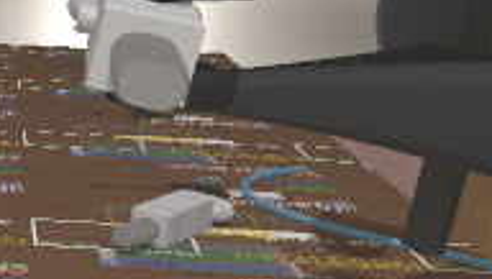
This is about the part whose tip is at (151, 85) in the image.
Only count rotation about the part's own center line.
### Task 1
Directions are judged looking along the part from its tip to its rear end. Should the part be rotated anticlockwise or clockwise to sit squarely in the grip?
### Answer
anticlockwise
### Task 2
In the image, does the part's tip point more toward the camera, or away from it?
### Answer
toward
